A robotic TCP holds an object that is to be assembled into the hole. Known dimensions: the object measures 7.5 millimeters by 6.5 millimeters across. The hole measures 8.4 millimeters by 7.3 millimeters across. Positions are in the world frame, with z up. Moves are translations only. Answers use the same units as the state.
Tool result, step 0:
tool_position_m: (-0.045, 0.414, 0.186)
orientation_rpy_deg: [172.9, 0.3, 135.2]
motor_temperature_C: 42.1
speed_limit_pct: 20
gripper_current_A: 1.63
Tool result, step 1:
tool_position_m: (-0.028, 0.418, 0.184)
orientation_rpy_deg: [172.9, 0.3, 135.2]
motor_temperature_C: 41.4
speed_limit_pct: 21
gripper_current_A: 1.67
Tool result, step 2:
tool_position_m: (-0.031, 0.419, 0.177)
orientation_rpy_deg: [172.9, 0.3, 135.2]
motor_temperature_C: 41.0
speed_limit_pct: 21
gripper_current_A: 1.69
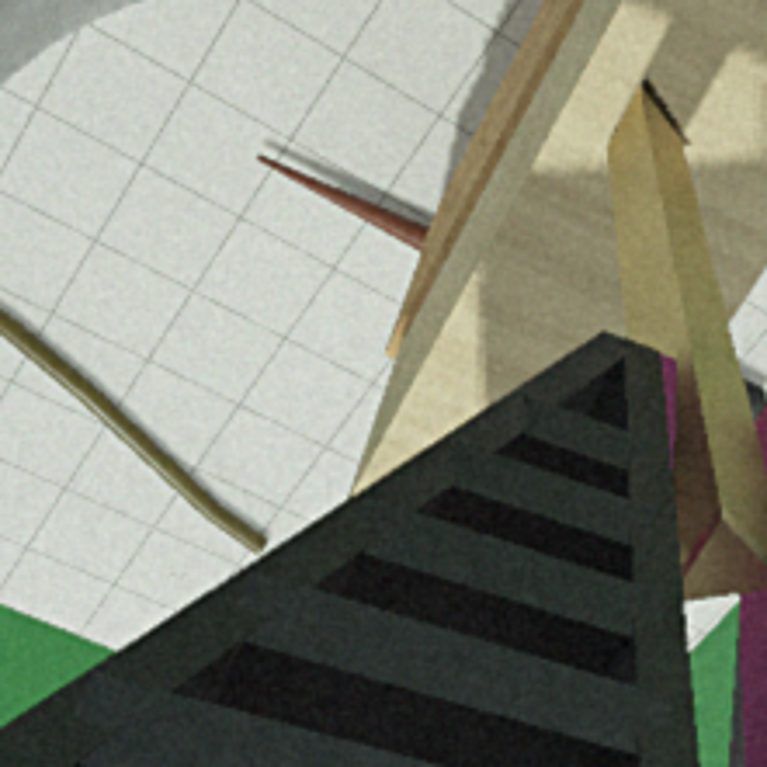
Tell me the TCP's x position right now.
-0.031

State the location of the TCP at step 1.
(-0.028, 0.418, 0.184)
